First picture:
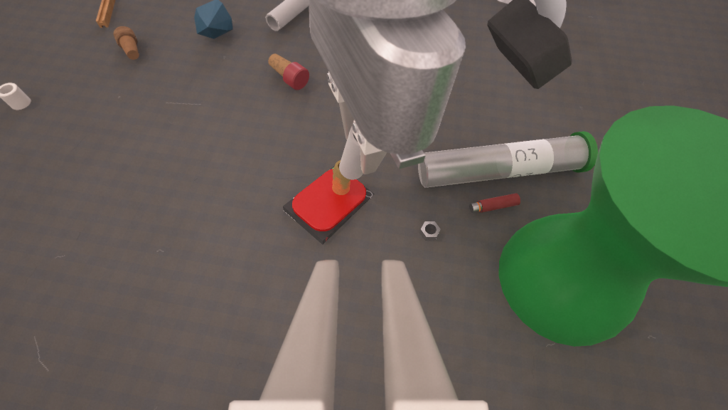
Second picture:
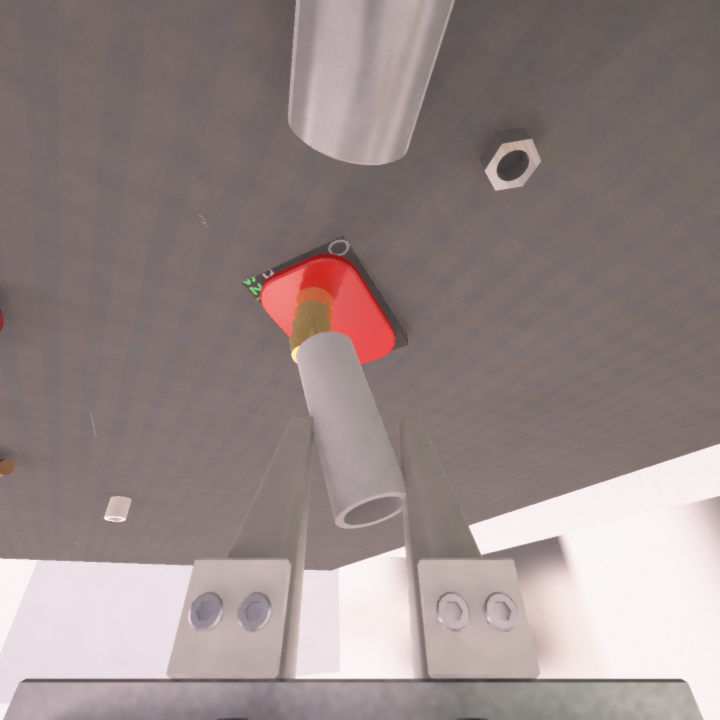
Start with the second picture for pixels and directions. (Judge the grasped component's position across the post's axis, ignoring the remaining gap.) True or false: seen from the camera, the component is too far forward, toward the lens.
True
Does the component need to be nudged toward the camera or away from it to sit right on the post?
Away from it
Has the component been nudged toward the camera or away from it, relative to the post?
Toward it
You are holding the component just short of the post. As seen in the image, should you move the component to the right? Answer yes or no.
No
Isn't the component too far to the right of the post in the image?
Yes
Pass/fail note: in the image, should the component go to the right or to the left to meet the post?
To the left
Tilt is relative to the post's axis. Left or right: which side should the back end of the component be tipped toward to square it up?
Left
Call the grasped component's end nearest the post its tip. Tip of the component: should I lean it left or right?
Right.
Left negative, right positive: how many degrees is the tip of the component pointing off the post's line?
-16°
